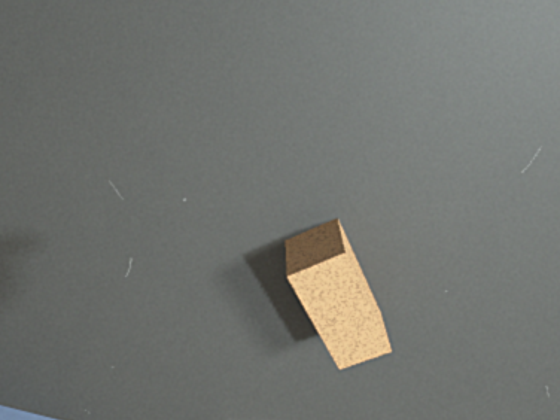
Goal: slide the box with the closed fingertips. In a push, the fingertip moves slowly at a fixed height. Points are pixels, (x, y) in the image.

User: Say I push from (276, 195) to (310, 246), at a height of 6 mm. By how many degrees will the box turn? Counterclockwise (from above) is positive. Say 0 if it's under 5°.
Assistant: 0

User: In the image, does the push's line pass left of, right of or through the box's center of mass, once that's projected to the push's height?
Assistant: Through it

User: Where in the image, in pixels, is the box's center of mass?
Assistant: (338, 296)
